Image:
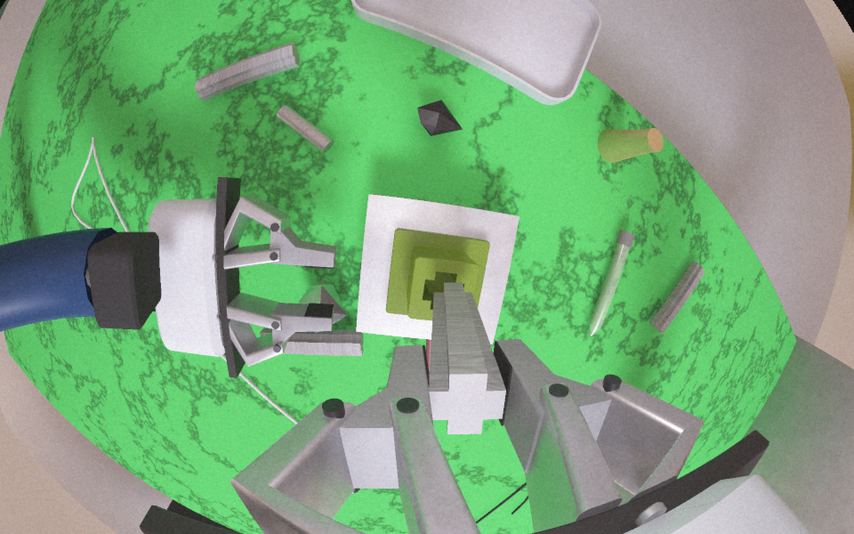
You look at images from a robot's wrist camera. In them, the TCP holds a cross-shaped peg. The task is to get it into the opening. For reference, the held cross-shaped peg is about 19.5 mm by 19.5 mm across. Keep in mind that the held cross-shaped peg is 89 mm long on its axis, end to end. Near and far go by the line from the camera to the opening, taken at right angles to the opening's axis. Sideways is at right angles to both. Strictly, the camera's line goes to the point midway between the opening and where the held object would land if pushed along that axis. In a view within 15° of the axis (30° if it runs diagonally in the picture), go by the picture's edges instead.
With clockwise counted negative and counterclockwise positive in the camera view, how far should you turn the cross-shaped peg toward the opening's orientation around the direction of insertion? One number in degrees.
-9°
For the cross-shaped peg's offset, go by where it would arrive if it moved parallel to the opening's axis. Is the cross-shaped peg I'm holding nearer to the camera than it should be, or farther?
It's farther than it should be.
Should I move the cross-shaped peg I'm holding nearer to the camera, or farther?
I should move it nearer.
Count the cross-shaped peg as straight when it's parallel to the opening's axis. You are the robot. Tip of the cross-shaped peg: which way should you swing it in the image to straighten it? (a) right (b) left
b
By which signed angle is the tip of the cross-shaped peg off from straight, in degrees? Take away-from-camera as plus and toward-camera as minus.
+5°
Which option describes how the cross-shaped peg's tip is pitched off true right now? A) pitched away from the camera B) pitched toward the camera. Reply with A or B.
A
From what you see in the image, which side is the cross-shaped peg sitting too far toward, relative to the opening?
The right
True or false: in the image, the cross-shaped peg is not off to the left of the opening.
True
